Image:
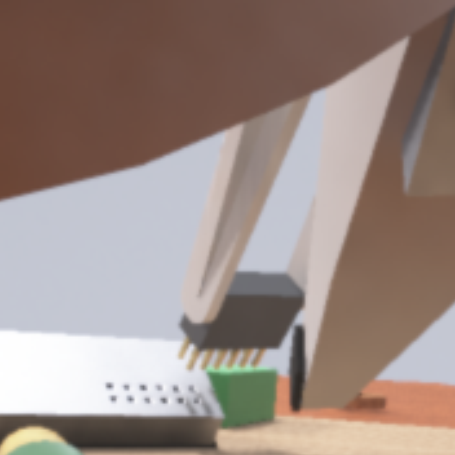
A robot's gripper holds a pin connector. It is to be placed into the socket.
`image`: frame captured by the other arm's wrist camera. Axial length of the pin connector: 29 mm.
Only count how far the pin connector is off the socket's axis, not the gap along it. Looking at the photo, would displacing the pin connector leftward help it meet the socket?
Yes
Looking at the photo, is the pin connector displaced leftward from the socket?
No
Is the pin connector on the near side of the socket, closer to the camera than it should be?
No
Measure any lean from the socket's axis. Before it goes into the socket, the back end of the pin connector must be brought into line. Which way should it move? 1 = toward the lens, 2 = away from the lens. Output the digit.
1
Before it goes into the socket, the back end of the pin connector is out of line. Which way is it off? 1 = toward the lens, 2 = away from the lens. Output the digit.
2
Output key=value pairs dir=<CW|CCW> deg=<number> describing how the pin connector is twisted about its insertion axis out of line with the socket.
dir=CCW deg=14
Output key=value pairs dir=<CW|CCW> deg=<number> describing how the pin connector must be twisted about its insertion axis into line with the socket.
dir=CW deg=14
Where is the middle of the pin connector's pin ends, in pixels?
(217, 362)
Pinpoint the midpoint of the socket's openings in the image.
(154, 393)
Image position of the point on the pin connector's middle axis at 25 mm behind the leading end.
(252, 294)
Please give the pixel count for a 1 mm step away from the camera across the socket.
2.2
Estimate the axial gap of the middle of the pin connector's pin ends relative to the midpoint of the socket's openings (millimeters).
4.8 mm
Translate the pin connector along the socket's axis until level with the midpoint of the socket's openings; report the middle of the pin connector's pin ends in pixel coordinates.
(212, 373)
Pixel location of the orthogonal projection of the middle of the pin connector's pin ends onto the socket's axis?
(158, 381)
